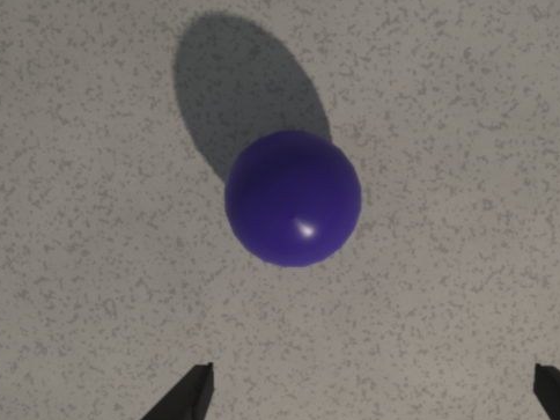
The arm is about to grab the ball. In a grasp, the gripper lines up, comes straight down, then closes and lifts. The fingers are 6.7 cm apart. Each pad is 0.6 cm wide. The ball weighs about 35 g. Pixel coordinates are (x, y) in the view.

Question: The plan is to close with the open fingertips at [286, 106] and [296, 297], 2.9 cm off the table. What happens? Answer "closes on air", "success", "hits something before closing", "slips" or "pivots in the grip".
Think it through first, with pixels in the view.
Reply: Way in: clear.
The fingers overlap it by 1.9 cm from their tips.
Width at the pads: 4.5 cm
Once gripped, the pads press on it about 10° from head-on.
Weight: about 35 g
Center of mass: [292, 198], 0.0 cm horizontally from the middle of where it's gripped
The pads can hold that.
Answer: success
